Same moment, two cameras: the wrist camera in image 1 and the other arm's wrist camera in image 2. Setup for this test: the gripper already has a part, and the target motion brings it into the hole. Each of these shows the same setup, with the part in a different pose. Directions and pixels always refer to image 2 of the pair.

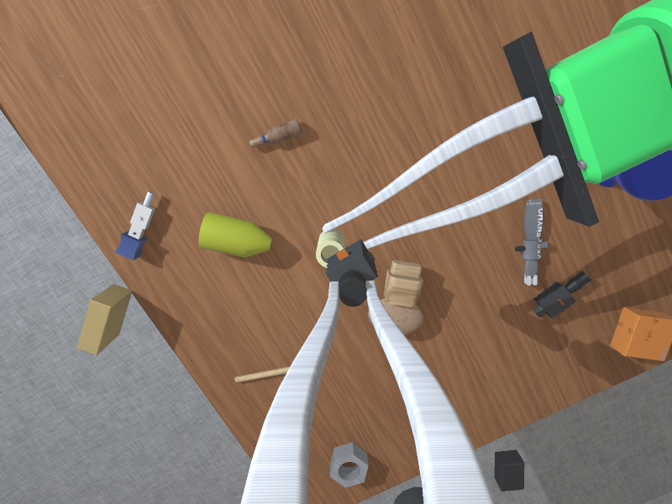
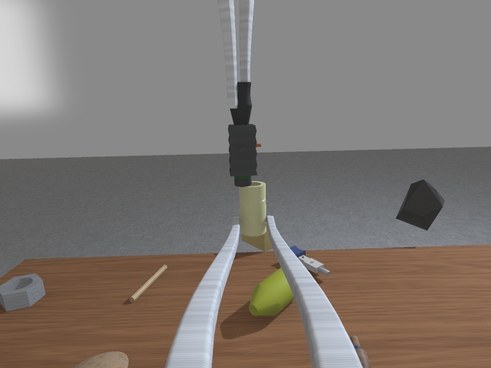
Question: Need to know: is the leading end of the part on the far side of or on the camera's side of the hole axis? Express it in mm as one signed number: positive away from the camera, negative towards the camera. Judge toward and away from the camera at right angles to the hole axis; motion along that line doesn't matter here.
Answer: -9.0
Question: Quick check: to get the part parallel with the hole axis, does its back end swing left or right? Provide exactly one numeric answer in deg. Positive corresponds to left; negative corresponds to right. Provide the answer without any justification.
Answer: 0
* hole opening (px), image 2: (252, 184)

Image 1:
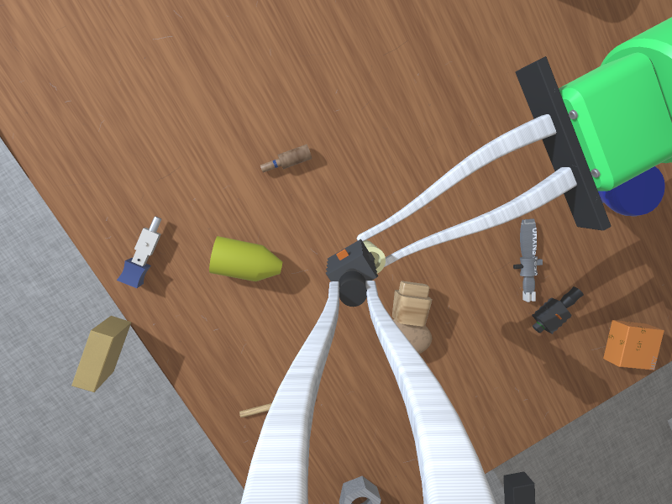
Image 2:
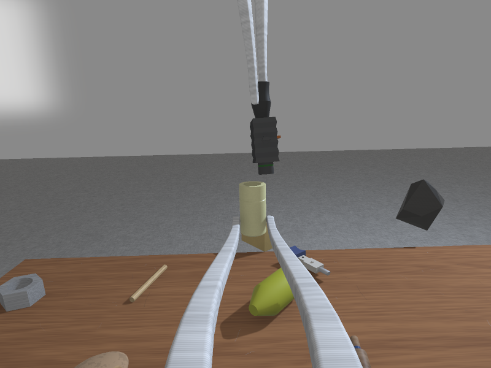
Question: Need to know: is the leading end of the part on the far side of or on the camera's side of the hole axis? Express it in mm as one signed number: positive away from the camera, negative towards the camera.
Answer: 8.8
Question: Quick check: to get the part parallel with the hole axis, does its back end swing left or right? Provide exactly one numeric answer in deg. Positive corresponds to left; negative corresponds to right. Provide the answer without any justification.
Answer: -3
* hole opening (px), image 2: (252, 184)

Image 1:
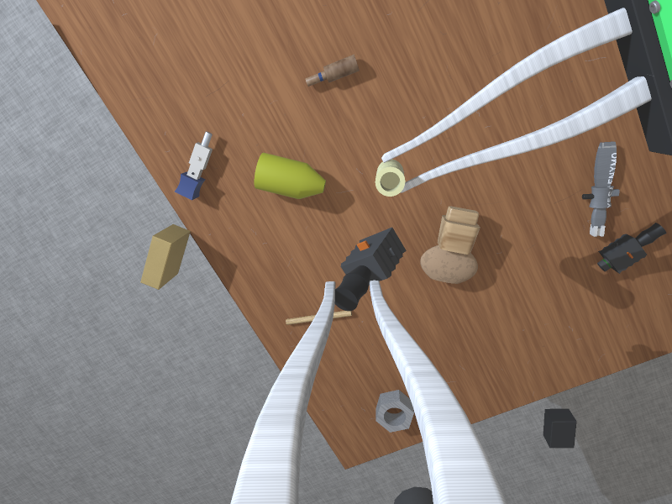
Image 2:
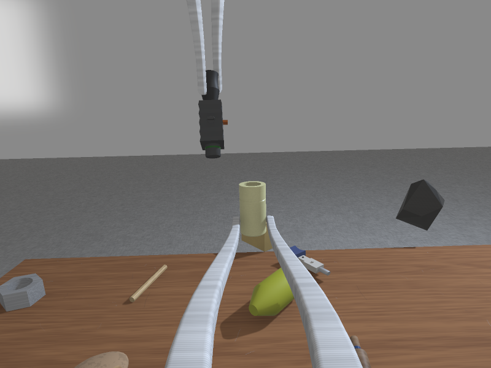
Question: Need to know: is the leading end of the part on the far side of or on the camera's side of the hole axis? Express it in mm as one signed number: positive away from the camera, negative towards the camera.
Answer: 12.8
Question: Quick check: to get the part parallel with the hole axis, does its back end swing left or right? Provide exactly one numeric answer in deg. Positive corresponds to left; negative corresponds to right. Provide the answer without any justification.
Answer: -1
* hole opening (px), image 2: (252, 184)

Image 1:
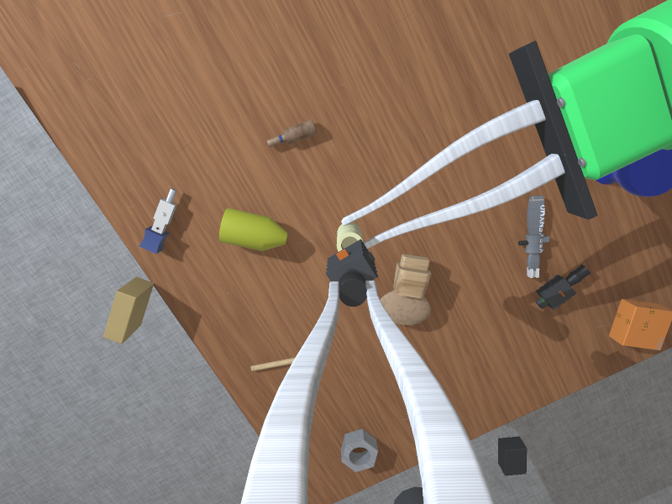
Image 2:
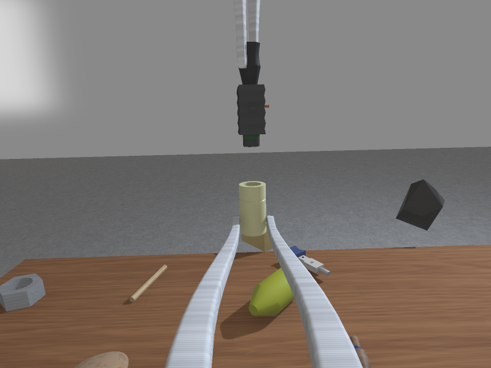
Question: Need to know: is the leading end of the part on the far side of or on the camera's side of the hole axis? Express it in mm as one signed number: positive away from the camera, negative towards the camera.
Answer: 0.0
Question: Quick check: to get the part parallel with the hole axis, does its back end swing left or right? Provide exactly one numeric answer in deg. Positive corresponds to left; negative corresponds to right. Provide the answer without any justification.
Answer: 0
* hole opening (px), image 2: (252, 184)

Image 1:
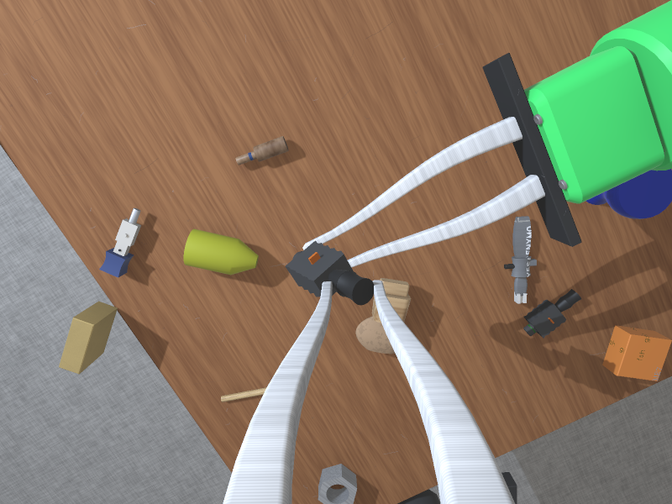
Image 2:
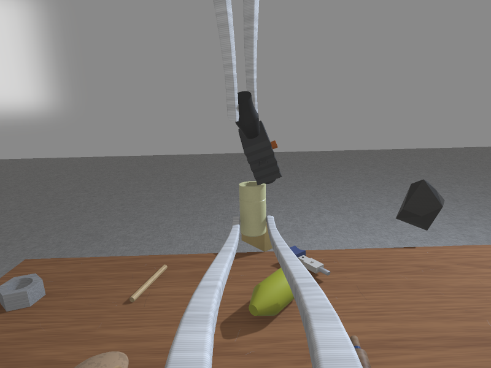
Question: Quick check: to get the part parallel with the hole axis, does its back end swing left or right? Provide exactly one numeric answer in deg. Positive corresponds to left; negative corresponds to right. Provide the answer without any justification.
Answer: -15
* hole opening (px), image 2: (252, 184)
